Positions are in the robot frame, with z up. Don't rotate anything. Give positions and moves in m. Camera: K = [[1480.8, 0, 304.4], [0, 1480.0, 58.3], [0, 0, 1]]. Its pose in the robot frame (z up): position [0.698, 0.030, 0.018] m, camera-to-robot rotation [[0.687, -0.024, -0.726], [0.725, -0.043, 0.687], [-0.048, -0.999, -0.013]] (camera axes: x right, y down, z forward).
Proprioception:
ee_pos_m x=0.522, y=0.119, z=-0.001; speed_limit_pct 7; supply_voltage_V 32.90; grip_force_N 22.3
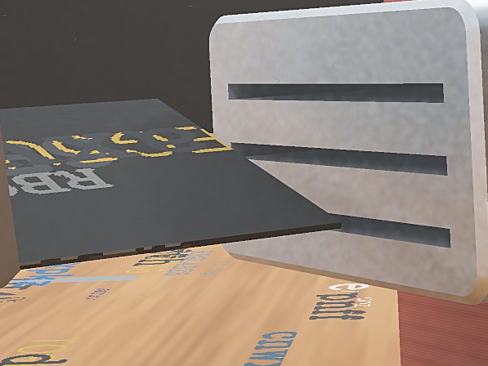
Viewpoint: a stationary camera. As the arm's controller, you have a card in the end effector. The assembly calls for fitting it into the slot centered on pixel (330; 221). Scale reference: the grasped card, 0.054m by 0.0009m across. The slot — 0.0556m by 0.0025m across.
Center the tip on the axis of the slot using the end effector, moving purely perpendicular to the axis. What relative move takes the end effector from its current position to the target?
x=0.010, y=-0.002, z=-0.010
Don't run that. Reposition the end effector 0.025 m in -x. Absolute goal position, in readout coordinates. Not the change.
x=0.497, y=0.119, z=-0.001
